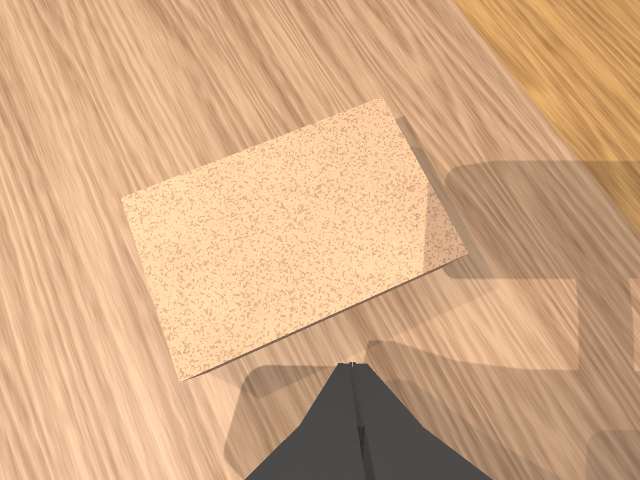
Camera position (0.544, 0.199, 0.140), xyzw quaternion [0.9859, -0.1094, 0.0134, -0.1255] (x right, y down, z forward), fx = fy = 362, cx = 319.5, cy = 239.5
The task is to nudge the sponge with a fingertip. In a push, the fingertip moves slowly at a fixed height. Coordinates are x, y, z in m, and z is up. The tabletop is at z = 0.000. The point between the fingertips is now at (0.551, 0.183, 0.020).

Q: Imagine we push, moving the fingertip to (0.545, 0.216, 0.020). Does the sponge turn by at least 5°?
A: No

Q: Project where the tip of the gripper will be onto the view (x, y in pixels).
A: (312, 278)

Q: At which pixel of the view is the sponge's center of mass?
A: (294, 235)

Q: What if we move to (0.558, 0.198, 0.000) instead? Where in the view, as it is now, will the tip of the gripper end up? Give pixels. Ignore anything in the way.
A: (356, 326)

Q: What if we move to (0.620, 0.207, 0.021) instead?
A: (536, 255)

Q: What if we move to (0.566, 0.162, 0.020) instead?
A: (419, 440)

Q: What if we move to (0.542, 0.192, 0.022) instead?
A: (317, 355)
